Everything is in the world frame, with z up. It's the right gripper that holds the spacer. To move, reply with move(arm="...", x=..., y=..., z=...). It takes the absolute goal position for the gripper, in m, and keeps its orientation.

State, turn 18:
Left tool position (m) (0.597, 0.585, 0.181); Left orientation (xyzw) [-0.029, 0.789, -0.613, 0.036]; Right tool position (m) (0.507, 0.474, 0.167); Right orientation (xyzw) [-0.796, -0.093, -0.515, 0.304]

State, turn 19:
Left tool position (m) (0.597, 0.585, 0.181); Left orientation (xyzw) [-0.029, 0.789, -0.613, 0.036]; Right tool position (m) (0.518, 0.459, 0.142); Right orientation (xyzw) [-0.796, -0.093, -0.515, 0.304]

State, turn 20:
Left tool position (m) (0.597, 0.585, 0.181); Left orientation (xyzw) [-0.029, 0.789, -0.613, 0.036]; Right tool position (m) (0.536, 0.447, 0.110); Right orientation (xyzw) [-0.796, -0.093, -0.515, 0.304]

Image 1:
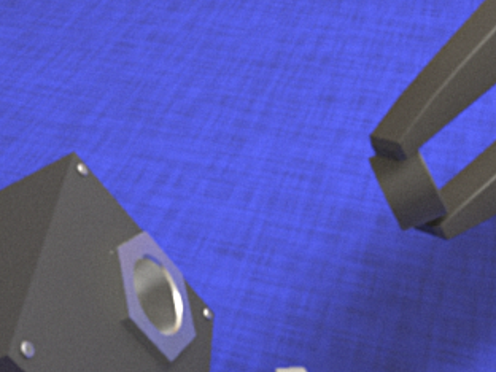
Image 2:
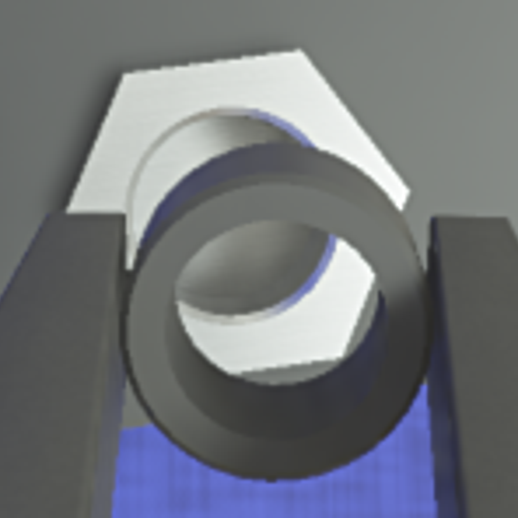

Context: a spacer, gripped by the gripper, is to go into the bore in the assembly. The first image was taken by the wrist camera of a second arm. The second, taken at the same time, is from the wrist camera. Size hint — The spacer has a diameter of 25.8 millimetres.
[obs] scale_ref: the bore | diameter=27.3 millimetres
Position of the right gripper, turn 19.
(0.518, 0.459, 0.142)
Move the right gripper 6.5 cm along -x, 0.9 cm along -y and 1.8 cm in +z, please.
move(arm="right", x=0.471, y=0.438, z=0.128)
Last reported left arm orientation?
[-0.029, 0.789, -0.613, 0.036]
